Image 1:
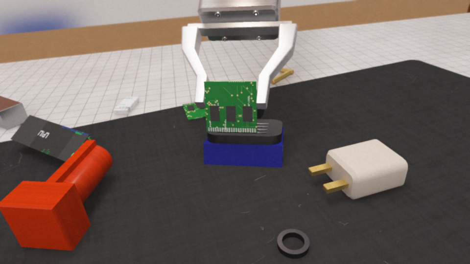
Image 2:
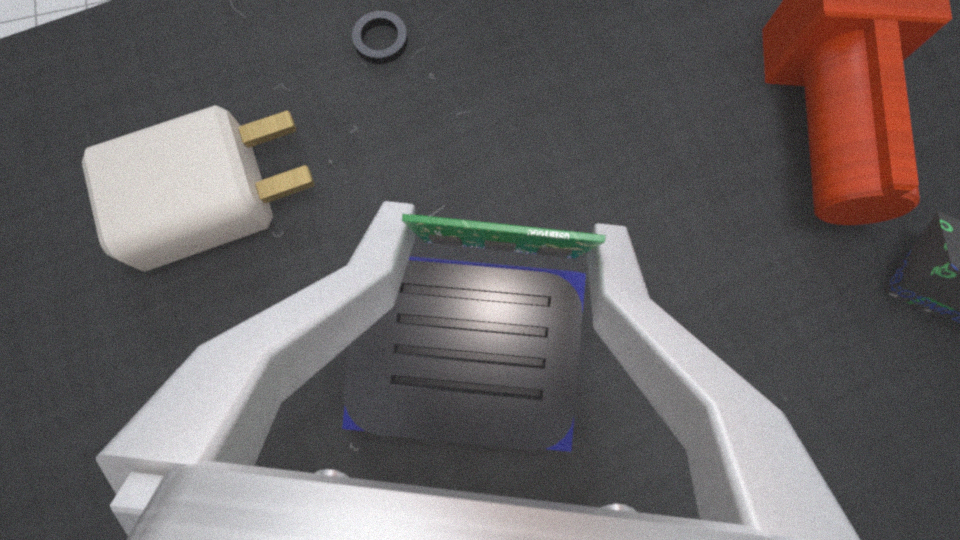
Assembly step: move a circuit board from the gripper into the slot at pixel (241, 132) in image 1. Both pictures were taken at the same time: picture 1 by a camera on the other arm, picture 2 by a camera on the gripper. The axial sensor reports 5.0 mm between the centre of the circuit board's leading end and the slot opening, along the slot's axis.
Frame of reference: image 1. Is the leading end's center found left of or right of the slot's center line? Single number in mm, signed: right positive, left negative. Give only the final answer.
-8
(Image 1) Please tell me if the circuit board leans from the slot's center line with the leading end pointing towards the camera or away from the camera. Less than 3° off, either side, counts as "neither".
neither
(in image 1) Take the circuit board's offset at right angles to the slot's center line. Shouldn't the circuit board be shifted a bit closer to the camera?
No
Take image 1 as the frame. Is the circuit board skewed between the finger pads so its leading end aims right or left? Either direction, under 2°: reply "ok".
ok
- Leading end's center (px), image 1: (231, 132)
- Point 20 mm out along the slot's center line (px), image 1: (240, 111)
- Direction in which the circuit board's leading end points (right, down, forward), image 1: [0.03, 0.95, 0.32]
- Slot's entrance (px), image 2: (474, 294)
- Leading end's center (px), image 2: (500, 247)
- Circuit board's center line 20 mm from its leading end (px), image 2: (501, 240)
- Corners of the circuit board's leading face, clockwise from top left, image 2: (426, 237), (574, 252), (574, 258), (425, 242)
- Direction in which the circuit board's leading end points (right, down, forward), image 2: [0.02, 0.06, 1.00]
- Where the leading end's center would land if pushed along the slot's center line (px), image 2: (499, 249)
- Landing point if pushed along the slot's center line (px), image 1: (231, 137)
